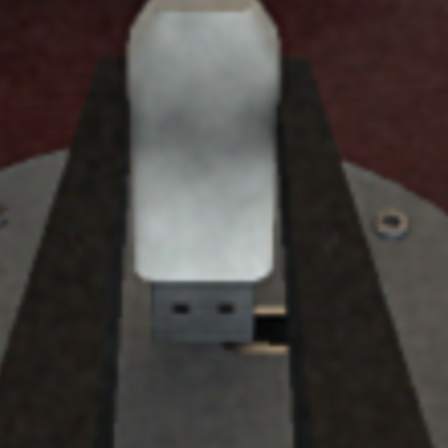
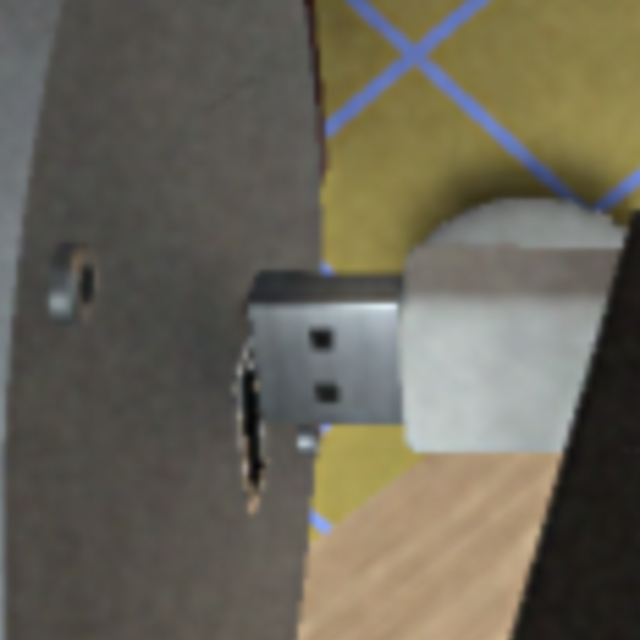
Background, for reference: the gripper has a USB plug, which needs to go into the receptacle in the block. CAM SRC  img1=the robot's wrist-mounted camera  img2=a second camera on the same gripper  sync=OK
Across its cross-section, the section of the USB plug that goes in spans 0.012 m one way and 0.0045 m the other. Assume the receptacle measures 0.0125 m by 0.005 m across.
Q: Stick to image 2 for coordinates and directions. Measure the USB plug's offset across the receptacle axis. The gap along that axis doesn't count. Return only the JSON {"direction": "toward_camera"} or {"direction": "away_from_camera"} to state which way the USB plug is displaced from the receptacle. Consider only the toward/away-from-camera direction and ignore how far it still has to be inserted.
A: {"direction": "toward_camera"}
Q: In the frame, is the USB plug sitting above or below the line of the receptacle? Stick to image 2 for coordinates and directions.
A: Above
